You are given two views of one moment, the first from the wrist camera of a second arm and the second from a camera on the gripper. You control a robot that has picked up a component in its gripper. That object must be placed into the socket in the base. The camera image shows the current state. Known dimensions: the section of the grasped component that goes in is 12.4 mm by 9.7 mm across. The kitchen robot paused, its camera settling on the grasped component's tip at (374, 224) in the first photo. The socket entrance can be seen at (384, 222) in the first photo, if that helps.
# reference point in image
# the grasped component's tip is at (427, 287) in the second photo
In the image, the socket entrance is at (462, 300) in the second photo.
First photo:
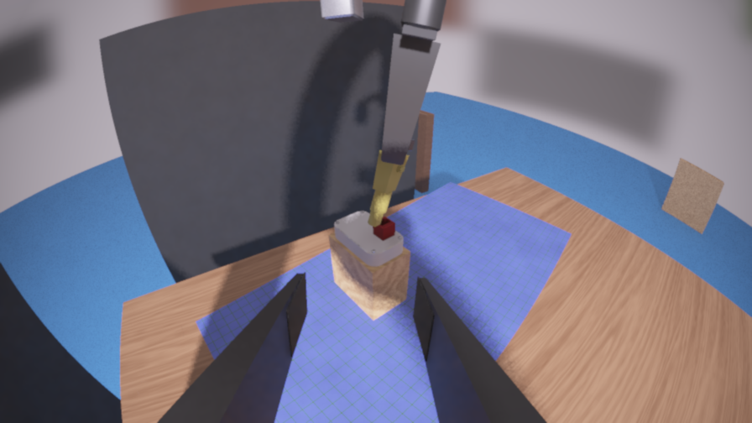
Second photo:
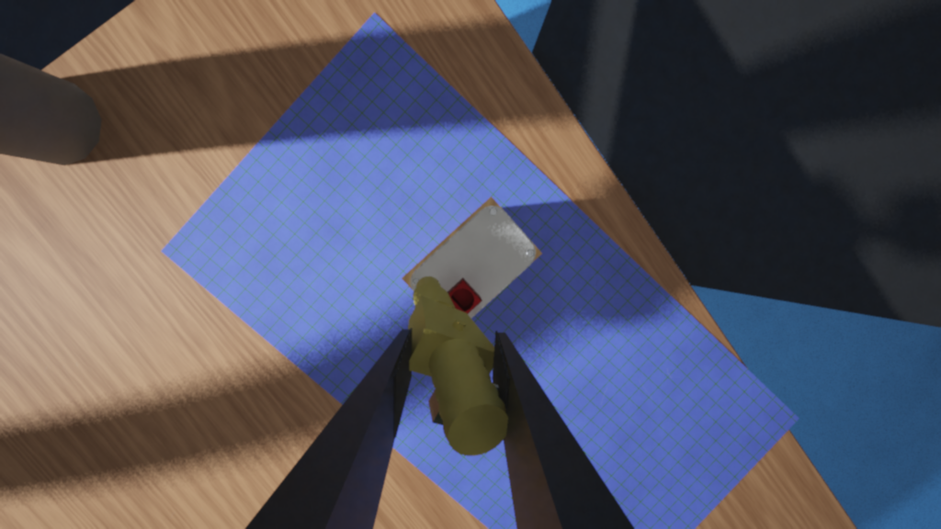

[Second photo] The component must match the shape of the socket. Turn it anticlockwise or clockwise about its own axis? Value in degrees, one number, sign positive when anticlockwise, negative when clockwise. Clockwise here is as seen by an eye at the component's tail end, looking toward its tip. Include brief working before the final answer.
Across its tip, its midline runs from (417, 283) to (438, 291)
Matched to the socket, that would run from (420, 279) to (435, 294)
So it's rolled about 21° anticlockwise
Final answer: -21

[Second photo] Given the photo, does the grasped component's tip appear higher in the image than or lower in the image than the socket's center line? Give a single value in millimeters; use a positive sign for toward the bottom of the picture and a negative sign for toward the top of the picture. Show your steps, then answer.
Tip at (427, 287), socket at (462, 300)
Gap along the axis ≈ 9.2 mm
Pushed straight in, it lands at (429, 285)
Its miss has a component of 15.2 px toward the top of the picture
Scale that way ≈ 1.84 px/mm
Offset = 15.2 / 1.84 = 8.3 mm
Final answer: -8.3

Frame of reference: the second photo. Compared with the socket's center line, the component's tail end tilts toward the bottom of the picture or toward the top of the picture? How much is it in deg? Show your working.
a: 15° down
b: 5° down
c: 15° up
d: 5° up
Tip at (427, 287)
50 mm back along its center line: (445, 336)
If it were straight, that would be at (415, 304)
The difference has a component of 34.5 px toward the bottom of the picture
At about 2.71 px/mm, that's 34.5 / 2.71 = 12.7 mm
Its tail end leans asin(12.7 / 50) = 15° that way, so its tip points toward the top of the picture
Final answer: a

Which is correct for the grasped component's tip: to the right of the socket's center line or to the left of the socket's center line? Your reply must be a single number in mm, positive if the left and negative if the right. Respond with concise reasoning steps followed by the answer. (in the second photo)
Tip at (427, 287), socket at (462, 300)
Gap along the axis ≈ 9.2 mm
Pushed straight in, it lands at (429, 285)
Its miss has a component of 32.9 px to the left
Scale that way ≈ 1.86 px/mm
Offset = 32.9 / 1.86 = 17.7 mm
Final answer: +17.7
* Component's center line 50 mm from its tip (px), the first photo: (389, 170)
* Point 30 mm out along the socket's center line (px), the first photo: (384, 194)
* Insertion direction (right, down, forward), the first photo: [0.01, 0.84, 0.54]
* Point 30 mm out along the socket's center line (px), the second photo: (463, 310)
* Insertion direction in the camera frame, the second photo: [-0.04, -0.06, 1.00]
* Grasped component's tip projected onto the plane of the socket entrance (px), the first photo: (374, 232)

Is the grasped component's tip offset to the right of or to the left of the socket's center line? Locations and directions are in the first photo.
Left

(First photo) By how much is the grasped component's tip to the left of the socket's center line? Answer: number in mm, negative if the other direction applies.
+9.1
